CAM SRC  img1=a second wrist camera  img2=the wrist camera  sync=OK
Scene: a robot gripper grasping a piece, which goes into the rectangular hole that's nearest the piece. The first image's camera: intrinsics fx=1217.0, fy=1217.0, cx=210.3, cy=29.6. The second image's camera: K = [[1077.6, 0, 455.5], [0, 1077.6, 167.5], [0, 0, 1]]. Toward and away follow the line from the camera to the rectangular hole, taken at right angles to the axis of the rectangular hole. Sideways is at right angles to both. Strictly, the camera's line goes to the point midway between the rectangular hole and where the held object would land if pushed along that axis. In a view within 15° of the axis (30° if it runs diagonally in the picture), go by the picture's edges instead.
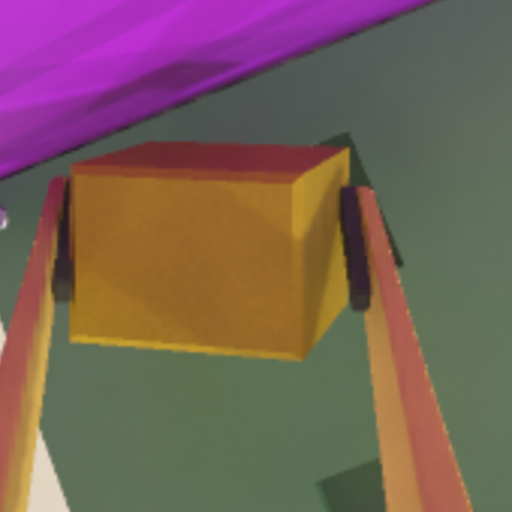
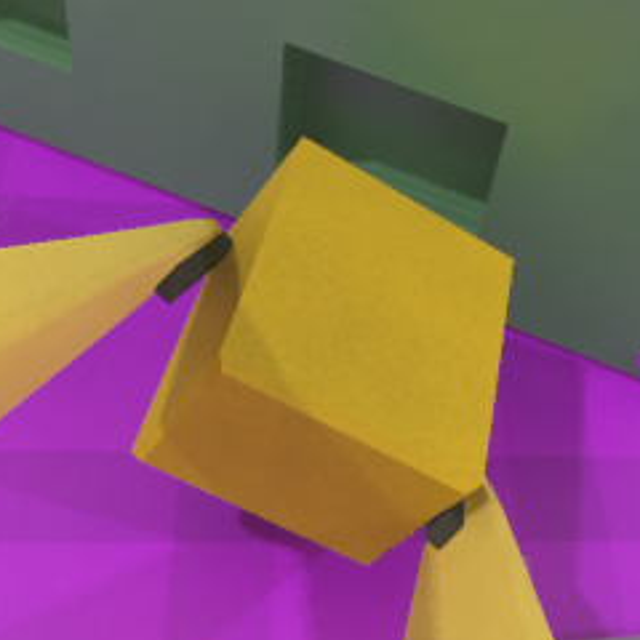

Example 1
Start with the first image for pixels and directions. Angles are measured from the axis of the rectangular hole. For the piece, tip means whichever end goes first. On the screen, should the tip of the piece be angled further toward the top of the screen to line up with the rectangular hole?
No

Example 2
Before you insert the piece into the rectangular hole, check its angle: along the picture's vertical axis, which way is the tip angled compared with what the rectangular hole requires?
Up

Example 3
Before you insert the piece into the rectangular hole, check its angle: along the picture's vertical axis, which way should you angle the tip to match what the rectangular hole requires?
Down

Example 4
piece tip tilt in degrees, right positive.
10

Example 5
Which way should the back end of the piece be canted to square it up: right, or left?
It should be canted right.

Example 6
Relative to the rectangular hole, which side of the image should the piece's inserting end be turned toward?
Left

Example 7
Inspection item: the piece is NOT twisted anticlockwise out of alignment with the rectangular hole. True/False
True

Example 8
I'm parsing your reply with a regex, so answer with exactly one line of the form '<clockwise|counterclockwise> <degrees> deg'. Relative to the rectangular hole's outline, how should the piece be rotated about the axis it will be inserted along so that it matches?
counterclockwise 23 deg

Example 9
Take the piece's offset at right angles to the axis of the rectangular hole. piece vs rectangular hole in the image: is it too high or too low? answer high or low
high

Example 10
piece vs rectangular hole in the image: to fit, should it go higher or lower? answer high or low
low

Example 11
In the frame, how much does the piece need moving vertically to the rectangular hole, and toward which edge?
3 mm, toward the bottom edge

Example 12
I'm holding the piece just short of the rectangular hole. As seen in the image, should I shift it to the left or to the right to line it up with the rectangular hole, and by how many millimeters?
To the right, 5 mm

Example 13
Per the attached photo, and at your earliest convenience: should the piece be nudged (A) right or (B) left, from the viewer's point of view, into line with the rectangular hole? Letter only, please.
A
